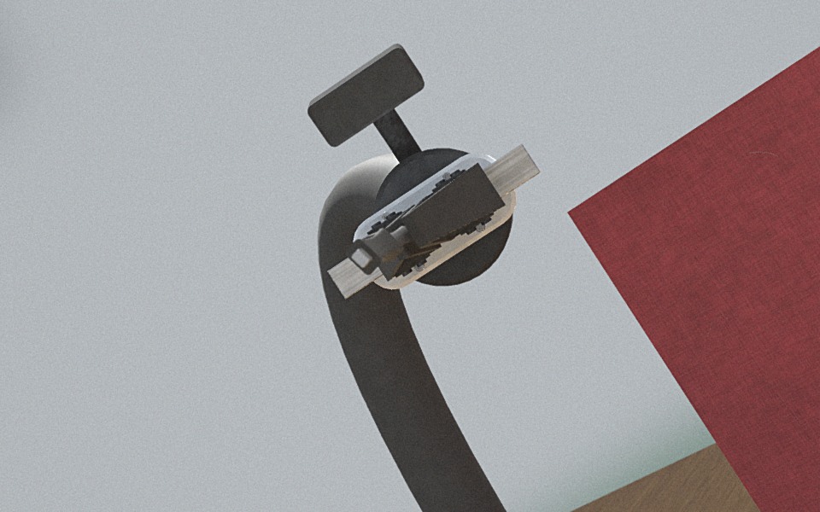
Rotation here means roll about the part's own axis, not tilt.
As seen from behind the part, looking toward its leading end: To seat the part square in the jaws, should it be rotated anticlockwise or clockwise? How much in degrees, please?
anticlockwise, 14°
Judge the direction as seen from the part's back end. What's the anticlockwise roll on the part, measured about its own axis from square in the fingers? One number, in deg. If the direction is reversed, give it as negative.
-14
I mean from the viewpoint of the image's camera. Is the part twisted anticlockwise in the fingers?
yes
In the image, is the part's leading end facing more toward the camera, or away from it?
toward
